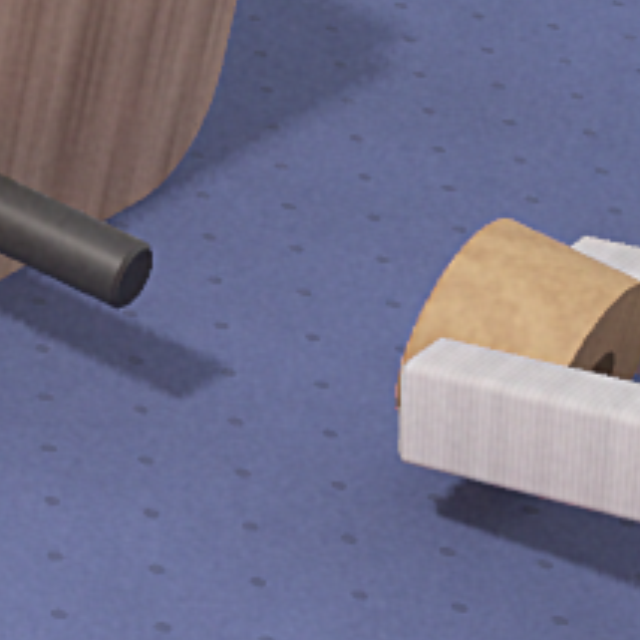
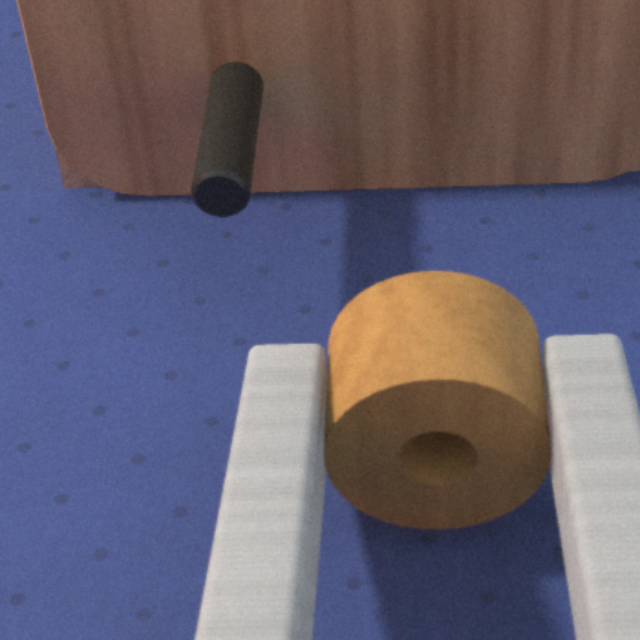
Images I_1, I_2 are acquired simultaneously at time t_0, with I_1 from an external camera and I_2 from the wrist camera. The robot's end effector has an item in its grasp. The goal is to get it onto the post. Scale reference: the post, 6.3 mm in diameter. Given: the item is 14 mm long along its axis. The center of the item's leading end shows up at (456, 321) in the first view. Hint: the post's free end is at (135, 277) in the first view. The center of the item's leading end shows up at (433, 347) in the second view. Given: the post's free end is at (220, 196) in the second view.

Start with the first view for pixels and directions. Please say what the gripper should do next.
Move the item 8.3 mm down in the image and 20.8 mm toward the camera. Then guide it straight on.
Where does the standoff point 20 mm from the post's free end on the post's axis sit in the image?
(331, 370)
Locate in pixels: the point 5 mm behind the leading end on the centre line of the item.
(504, 345)
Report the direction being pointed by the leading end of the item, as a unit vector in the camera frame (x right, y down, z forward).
[-0.78, -0.47, 0.41]
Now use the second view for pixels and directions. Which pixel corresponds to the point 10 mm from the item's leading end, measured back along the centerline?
(436, 424)
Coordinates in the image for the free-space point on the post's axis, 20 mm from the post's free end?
(201, 322)
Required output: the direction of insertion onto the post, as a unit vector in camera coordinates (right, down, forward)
[0.02, -0.66, 0.75]
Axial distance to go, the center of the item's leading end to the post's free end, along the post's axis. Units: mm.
20.9 mm
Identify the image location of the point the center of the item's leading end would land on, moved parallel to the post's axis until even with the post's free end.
(428, 214)
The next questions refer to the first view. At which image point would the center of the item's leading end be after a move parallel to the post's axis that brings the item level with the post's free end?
(258, 230)
